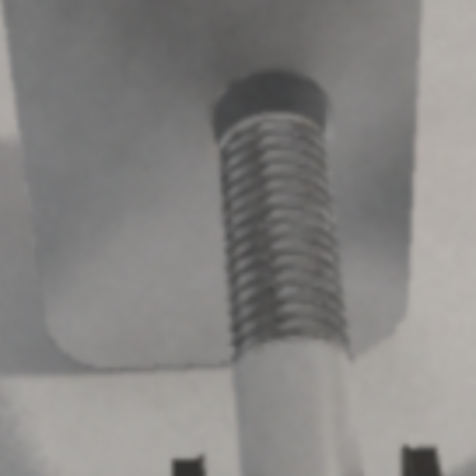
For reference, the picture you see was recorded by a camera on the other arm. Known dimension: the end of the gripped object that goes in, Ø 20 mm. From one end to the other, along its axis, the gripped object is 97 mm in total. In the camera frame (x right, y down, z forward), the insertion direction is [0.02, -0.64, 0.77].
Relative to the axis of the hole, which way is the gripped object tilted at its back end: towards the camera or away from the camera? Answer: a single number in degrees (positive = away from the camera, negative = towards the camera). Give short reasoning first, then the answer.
Leading end at (271, 147)
50 mm back along its center line: (292, 383)
If it were straight, that would be at (291, 313)
The difference has a component of 80.0 px away from the camera
At about 4.94 px/mm, that's 80.0 / 4.94 = 16.2 mm
Its back end leans asin(16.2 / 50) = 19° that way, so its leading end points towards the camera
Answer: 19
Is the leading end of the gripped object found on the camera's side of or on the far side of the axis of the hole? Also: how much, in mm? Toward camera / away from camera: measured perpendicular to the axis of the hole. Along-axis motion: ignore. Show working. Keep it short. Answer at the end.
Leading end at (271, 147), hole at (269, 127)
Gap along the axis ≈ 8.9 mm
Pushed straight in, it lands at (269, 121)
Its miss has a component of 5.3 px towards the camera
Scale that way ≈ 4.76 px/mm
Offset = 5.3 / 4.76 = 1.1 mm
Answer: camera's side, 1.1 mm
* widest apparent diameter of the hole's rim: 115 px
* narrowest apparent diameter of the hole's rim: 99 px
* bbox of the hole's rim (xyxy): [212, 75, 326, 176]
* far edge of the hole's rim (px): (275, 175)
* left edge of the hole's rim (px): (212, 134)
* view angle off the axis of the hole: 30°
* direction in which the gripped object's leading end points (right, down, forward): [-0.02, -0.85, 0.52]
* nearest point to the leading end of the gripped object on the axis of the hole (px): (272, 152)
